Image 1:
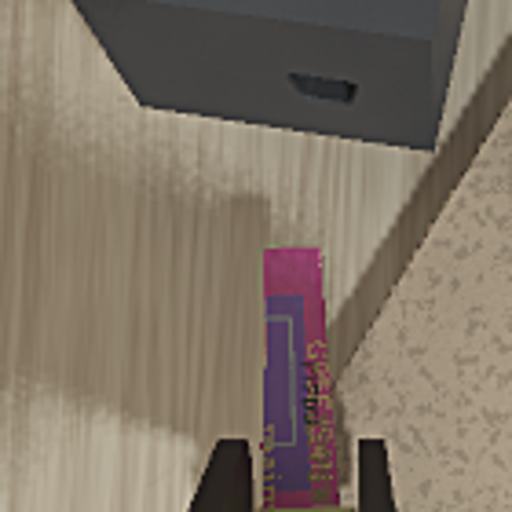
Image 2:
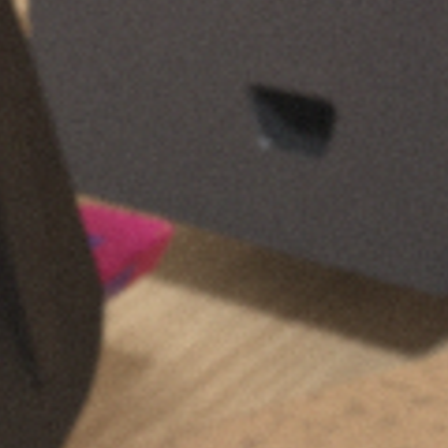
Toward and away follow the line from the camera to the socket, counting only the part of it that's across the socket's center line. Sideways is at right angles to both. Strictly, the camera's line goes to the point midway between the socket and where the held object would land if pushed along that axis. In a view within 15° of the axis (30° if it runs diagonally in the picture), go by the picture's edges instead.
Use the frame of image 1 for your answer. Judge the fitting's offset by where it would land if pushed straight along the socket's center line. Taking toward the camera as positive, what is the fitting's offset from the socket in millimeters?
-3.6 mm
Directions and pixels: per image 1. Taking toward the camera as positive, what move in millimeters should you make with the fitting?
3.6 mm
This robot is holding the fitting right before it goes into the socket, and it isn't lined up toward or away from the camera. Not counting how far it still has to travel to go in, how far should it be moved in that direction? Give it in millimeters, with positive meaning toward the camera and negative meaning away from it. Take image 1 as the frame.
+3.6 mm
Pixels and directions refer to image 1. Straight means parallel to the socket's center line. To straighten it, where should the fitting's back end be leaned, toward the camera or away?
It should be leaned away from the camera.
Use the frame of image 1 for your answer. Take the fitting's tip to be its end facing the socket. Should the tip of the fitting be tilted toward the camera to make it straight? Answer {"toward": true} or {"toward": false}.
{"toward": true}
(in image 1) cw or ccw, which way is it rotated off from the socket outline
cw
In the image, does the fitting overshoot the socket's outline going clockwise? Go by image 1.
Yes.
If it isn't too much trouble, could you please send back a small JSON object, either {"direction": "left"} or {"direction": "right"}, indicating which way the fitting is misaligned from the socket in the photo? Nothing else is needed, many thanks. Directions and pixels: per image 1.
{"direction": "right"}
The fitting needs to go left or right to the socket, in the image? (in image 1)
Left
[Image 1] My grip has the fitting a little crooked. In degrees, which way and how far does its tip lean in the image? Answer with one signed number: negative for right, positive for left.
14°
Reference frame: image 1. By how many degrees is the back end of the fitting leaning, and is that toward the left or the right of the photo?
14°, toward the right.
